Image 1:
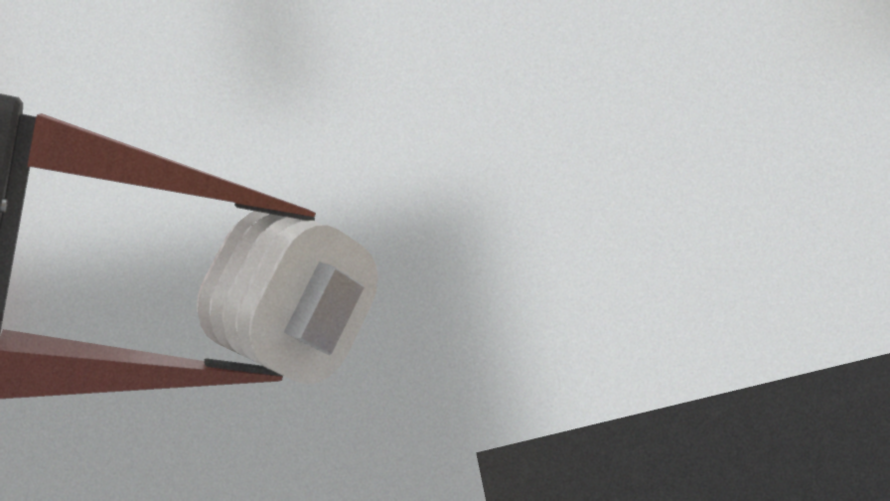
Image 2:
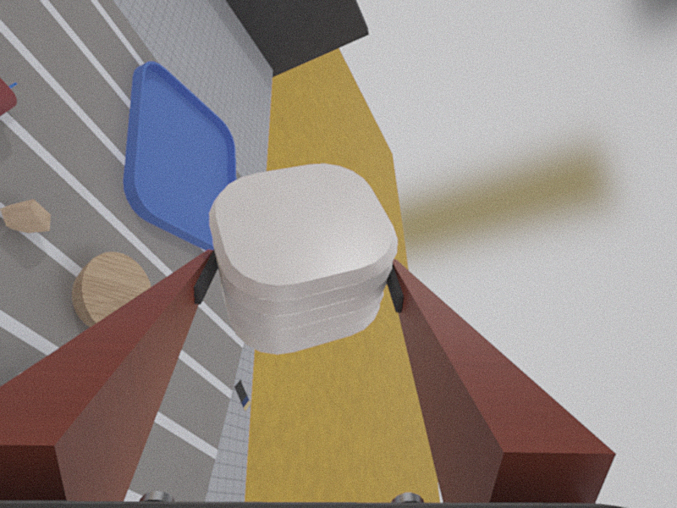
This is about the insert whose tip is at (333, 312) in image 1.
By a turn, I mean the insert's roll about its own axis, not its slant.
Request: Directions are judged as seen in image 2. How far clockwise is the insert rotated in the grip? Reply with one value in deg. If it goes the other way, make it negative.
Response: -20

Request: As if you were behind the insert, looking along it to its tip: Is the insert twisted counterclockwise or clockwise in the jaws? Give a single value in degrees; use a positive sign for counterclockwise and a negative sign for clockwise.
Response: 20

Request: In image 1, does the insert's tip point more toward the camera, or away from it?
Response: Toward
